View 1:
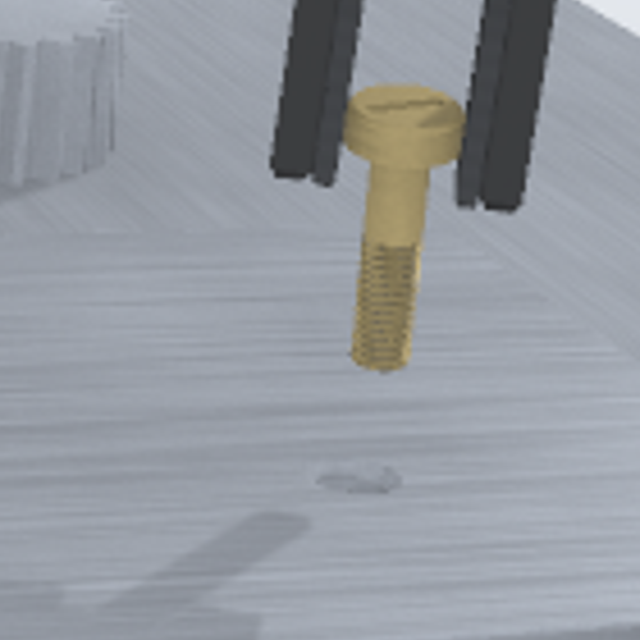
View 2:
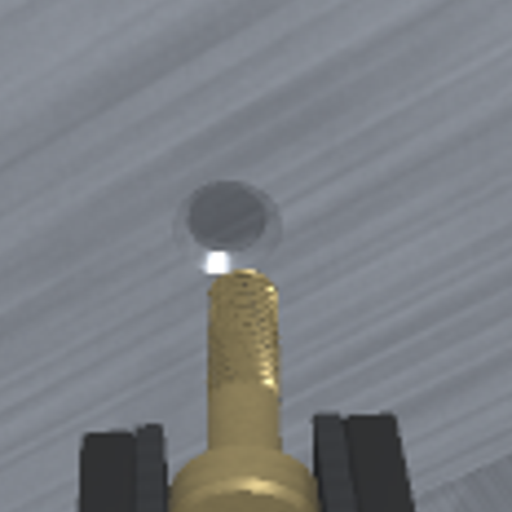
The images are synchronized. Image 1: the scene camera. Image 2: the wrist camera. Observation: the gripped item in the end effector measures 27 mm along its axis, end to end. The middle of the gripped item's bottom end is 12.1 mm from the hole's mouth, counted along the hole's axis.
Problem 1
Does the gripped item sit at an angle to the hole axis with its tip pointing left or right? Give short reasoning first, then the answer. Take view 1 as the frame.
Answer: Tip at (379, 358)
20 mm back along its center line: (399, 173)
If it were straight, that would be at (407, 164)
The difference has a component of 7.2 px left
At about 10.5 px/mm, that's 7.2 / 10.5 = 0.7 mm
Its back end leans asin(0.7 / 20) = 2° that way, so its tip points right
=> Right
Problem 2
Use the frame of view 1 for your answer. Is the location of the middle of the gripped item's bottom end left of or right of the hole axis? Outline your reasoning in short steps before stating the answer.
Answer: Tip at (379, 358), hole at (352, 475)
Gap along the axis ≈ 12.1 mm
Pushed straight in, it lands at (363, 473)
Its miss has a component of 11.0 px right
Scale that way ≈ 10.23 px/mm
Offset = 11.0 / 10.23 = 1.1 mm
=> Right
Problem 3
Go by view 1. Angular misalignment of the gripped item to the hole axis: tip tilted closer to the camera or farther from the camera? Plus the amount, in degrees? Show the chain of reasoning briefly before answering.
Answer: If it were straight, the gripped item would be seen about 71° from end-on
It's seen about 63° from end-on
Its back end leans 71 - 63 = 8° closer to the camera, so its tip points farther from the camera
=> Farther, 8°
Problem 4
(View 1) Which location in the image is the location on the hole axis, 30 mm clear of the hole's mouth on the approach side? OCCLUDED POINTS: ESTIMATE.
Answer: (393, 186)
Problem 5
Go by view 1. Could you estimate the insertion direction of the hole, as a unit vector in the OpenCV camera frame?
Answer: [-0.10, 0.94, 0.32]
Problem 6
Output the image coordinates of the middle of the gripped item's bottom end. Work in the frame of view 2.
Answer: (243, 294)
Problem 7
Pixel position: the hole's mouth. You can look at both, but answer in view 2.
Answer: (227, 228)
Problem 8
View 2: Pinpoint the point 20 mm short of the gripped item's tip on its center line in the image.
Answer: (244, 467)
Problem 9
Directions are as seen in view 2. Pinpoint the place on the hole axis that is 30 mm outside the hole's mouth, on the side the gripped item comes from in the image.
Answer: (237, 434)
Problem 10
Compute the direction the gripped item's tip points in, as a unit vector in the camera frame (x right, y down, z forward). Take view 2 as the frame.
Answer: [0.06, -0.69, 0.72]
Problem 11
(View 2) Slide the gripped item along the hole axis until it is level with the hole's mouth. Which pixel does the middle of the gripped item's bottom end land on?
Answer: (239, 218)
